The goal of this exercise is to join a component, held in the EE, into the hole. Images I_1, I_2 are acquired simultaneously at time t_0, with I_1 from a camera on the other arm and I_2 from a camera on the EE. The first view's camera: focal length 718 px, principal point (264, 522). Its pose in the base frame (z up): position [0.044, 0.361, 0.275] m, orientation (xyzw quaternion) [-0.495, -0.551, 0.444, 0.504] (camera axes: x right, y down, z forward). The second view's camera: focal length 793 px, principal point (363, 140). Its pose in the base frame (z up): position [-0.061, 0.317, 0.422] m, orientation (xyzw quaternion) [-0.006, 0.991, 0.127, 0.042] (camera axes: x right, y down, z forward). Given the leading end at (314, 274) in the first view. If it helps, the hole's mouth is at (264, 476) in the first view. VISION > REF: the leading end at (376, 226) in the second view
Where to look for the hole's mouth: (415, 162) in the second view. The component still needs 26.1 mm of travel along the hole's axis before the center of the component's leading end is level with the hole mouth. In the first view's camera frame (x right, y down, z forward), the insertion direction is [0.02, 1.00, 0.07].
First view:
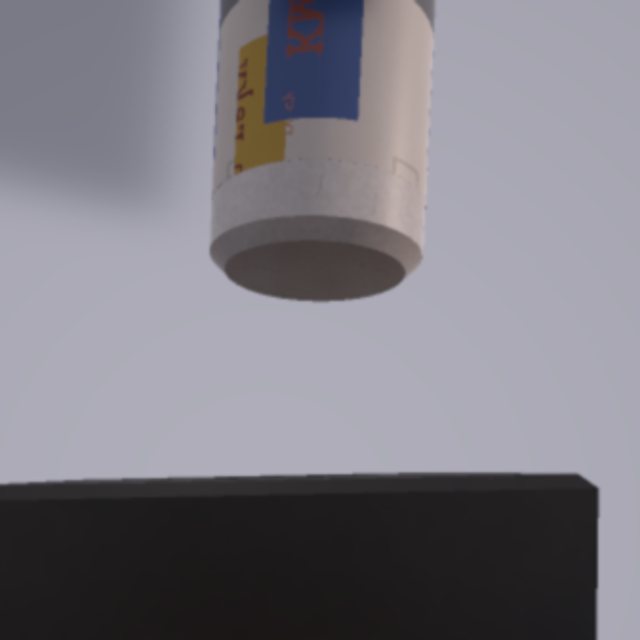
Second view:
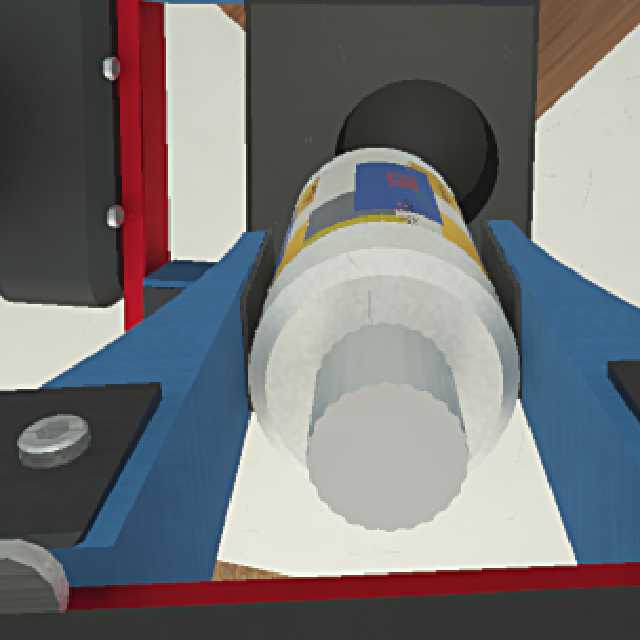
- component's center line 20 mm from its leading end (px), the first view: (321, 119)
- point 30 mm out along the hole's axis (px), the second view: (416, 189)
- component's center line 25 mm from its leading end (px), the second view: (379, 280)
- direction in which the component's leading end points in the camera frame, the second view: [0.00, -0.18, 0.98]
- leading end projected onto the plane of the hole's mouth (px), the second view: (382, 196)
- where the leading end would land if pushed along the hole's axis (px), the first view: (317, 476)
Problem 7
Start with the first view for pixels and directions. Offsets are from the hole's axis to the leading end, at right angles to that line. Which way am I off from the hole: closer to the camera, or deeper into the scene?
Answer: Closer to the camera.
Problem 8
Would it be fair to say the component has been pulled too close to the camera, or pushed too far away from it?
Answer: pulled
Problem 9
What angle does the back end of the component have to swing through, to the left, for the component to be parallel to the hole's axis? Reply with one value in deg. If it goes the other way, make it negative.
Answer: 3.7
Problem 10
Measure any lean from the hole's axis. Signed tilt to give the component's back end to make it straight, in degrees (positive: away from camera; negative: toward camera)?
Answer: -3.6°
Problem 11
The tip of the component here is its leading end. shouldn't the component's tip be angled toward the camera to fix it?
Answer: no
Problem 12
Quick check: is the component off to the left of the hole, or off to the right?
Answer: It's off to the right.
